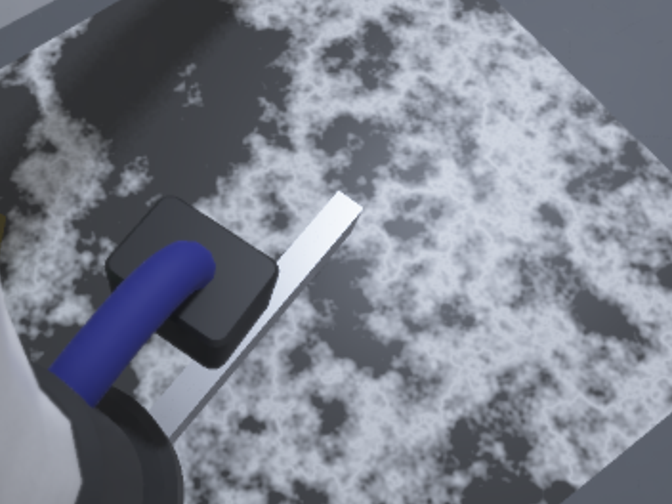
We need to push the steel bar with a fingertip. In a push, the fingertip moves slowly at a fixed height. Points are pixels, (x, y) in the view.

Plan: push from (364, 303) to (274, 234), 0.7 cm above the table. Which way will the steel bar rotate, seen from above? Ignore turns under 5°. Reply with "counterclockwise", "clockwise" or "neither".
counterclockwise
